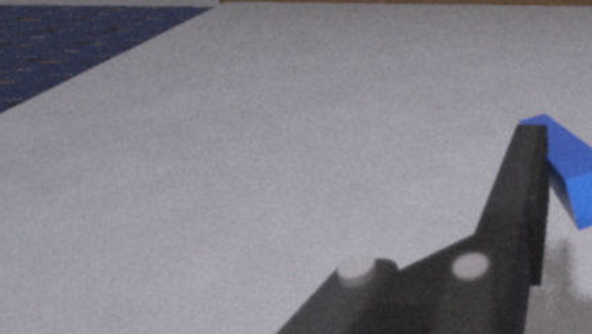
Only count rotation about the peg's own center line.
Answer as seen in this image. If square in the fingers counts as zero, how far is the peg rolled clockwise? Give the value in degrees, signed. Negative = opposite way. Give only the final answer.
-14
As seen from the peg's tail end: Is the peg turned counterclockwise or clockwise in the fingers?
counterclockwise
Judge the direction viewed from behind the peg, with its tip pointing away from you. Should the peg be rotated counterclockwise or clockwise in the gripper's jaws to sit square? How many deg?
clockwise, 14°
